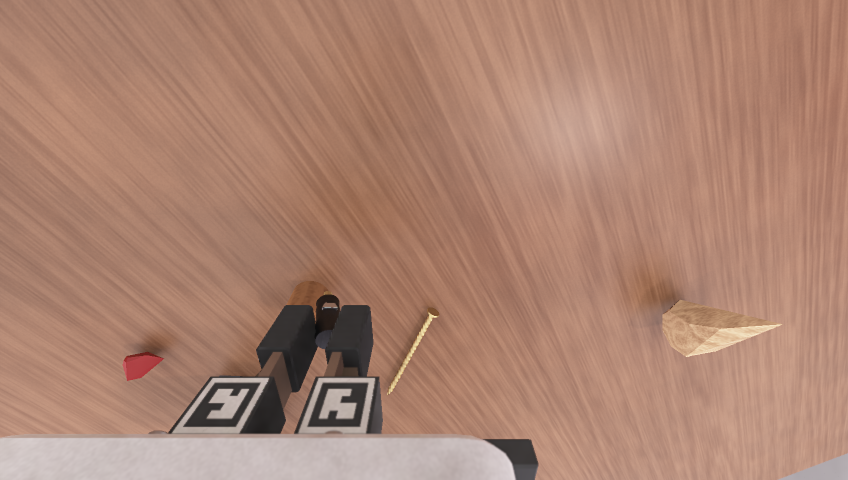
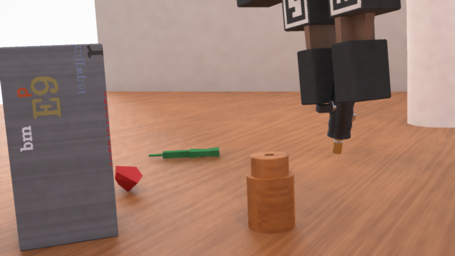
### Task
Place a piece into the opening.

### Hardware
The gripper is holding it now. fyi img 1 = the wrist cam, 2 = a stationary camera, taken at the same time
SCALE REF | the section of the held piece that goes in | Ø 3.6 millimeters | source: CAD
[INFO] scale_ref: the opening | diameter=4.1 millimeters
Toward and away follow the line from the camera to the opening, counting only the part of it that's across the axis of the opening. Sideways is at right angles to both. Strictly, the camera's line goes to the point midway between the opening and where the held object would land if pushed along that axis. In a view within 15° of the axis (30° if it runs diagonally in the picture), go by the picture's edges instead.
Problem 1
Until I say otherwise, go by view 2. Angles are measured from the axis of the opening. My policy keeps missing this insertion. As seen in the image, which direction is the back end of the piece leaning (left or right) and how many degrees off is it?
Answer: Right, 6 degrees

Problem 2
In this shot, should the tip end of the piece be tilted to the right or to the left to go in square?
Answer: It should be tilted to the right.

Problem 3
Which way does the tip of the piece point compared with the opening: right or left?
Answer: Left

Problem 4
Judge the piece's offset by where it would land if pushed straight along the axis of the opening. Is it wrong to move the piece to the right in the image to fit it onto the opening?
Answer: Yes

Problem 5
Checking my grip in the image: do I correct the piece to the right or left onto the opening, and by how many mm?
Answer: Left, 26.8 mm

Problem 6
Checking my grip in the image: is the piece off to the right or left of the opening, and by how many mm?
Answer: Right, 26.8 mm

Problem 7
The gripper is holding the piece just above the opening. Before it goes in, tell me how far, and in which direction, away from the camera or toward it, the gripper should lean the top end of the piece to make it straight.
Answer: 8 degrees, away from the camera
